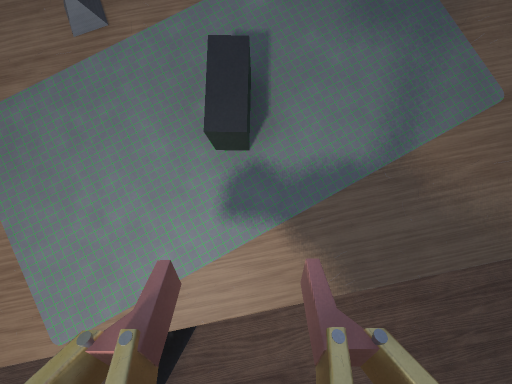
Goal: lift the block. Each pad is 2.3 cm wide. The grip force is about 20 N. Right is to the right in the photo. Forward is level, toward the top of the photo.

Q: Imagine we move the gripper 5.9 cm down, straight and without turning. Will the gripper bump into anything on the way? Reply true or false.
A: false

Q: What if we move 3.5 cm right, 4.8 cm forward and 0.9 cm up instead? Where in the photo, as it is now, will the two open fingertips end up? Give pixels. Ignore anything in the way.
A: [242, 179] and [373, 177]

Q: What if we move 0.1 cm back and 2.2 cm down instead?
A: [189, 264] and [295, 263]

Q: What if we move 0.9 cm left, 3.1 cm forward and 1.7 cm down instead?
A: [173, 213] and [280, 211]

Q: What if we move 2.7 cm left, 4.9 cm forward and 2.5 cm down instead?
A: [152, 186] and [252, 185]
